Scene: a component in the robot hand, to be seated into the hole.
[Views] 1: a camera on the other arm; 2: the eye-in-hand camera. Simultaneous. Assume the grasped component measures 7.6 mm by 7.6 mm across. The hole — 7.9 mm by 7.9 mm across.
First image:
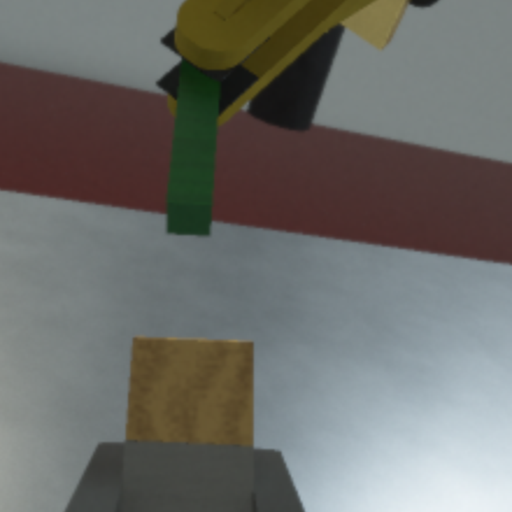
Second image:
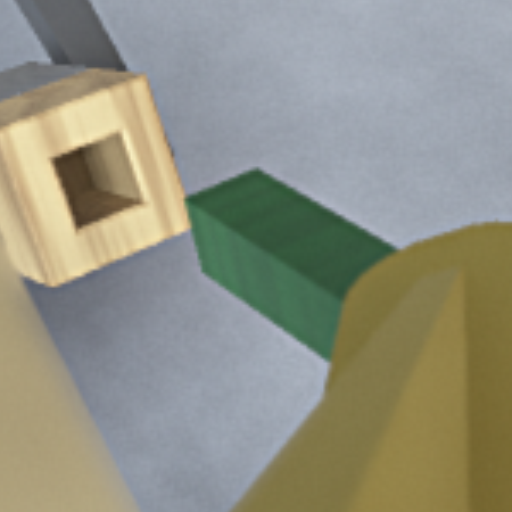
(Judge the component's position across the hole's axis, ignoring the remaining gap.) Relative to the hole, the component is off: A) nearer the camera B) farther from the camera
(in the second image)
B

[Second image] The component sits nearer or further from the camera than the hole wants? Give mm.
Further, 2.3 mm.

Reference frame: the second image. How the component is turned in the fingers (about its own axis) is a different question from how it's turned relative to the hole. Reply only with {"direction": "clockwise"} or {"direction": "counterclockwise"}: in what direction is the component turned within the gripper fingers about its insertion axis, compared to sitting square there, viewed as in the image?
{"direction": "clockwise"}

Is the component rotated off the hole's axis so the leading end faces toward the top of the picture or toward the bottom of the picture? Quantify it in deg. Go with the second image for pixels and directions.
Up, 10 deg

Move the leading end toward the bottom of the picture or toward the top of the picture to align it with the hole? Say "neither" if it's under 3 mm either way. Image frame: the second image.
neither

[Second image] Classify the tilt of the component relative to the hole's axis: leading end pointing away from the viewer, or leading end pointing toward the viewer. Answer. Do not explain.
Toward

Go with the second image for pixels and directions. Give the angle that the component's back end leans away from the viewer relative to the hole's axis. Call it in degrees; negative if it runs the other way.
5
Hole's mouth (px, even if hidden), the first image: [192, 359]
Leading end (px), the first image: [188, 219]
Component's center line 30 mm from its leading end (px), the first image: [198, 101]
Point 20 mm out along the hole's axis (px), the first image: [197, 244]
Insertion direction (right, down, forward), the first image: [-0.05, 0.93, -0.37]
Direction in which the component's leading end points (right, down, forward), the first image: [-0.08, 0.84, -0.54]
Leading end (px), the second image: [229, 220]
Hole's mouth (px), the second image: [100, 180]
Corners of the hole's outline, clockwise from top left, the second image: [53, 158], [122, 131], [146, 202], [79, 230]
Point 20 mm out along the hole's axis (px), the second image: [181, 202]
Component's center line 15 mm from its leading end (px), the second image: [313, 273]
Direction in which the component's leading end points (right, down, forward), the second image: [-0.57, -0.36, 0.74]
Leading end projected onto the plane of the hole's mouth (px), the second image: [120, 190]
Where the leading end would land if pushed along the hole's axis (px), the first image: [182, 363]

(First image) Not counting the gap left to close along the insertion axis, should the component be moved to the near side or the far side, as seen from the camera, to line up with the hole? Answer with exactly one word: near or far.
near

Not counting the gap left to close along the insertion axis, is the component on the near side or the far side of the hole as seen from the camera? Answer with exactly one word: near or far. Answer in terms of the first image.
far
